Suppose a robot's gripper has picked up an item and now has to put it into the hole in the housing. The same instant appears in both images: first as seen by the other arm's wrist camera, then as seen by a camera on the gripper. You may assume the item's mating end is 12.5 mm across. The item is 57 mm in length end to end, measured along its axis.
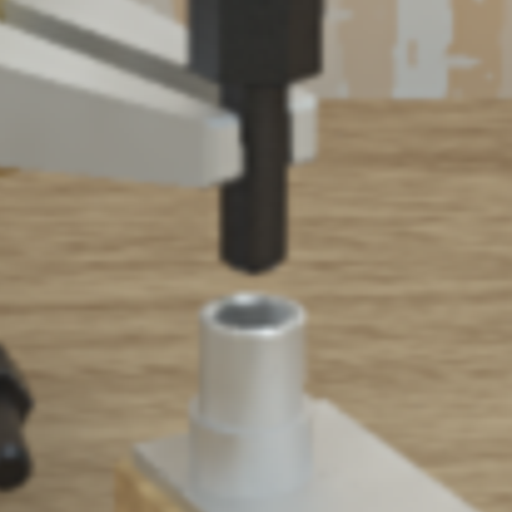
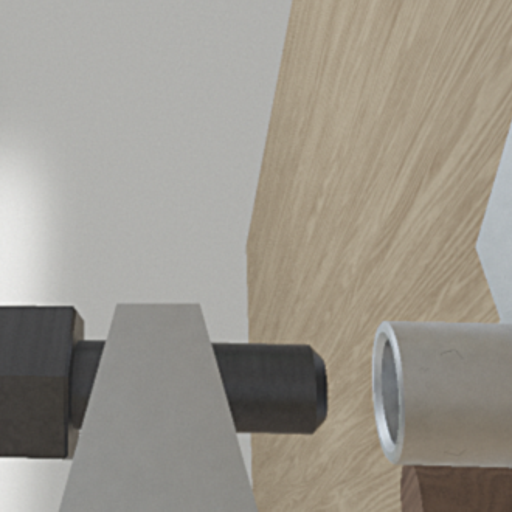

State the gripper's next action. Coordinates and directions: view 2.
It's lined up and straight, so slide it straight in.
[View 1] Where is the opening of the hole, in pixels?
(252, 311)
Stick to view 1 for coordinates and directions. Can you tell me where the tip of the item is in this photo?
(253, 266)
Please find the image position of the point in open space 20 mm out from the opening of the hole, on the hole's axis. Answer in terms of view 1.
(253, 209)
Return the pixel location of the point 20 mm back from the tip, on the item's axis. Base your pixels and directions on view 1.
(253, 161)
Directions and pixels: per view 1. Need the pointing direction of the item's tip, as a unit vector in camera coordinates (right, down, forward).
[-0.05, 0.94, 0.33]
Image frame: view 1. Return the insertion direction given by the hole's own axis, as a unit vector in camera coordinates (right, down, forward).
[-0.05, 0.94, 0.34]
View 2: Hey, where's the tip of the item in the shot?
(323, 389)
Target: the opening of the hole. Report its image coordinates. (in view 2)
(385, 390)
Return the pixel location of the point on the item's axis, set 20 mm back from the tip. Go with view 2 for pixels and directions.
(186, 386)
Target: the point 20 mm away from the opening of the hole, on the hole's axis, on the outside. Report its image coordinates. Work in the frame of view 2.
(247, 387)
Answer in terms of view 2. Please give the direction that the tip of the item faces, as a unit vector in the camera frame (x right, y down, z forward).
[1.00, 0.01, -0.03]
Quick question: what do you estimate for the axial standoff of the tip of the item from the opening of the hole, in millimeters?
9.0
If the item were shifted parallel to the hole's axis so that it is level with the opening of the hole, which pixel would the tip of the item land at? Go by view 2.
(385, 390)
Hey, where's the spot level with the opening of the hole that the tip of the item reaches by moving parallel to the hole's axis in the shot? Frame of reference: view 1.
(252, 312)
